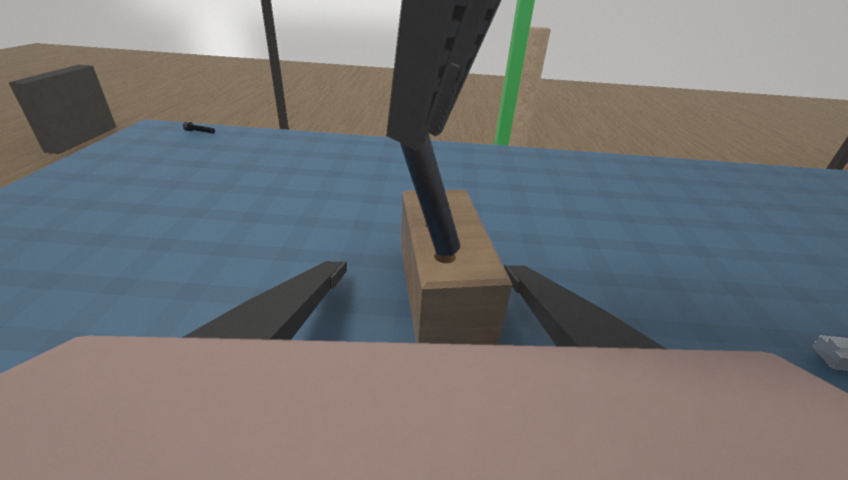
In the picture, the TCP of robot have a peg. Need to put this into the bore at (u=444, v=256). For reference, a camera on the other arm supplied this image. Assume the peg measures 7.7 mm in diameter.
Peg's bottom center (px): [449, 251]
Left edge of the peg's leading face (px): [440, 253]
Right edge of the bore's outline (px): [455, 258]
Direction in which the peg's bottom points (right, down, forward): [0.28, 0.82, 0.51]
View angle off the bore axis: 54°
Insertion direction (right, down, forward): [-0.06, 0.83, 0.56]
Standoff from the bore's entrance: 21.1 mm
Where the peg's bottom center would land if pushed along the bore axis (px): [443, 304]

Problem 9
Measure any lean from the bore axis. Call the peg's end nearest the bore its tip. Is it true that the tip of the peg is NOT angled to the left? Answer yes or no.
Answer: yes

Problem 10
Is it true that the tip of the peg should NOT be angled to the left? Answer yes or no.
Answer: no

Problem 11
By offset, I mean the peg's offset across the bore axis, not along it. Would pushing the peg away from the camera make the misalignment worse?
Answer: No
